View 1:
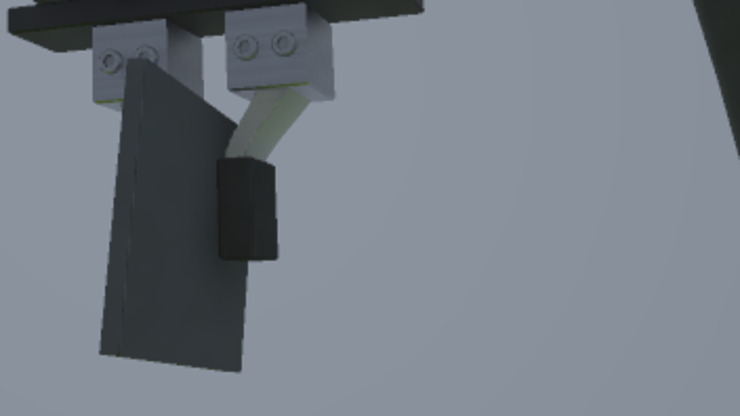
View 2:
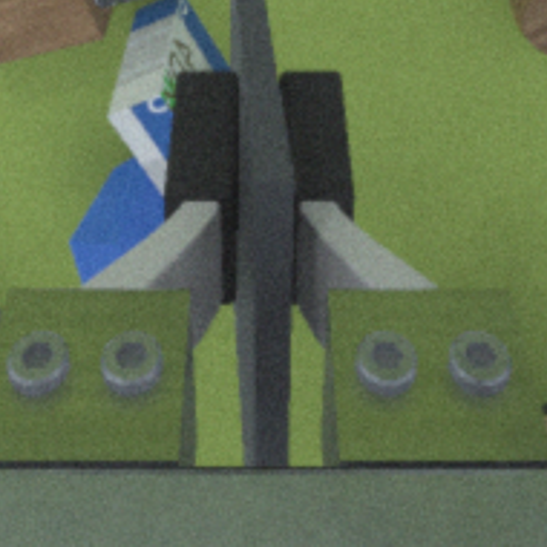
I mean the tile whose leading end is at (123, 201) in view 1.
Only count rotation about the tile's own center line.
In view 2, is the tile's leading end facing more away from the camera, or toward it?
away
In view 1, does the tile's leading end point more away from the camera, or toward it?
toward
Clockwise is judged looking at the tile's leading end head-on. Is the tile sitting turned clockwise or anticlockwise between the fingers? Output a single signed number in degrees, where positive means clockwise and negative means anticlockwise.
+4
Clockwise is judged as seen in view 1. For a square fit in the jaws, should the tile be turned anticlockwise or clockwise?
anticlockwise
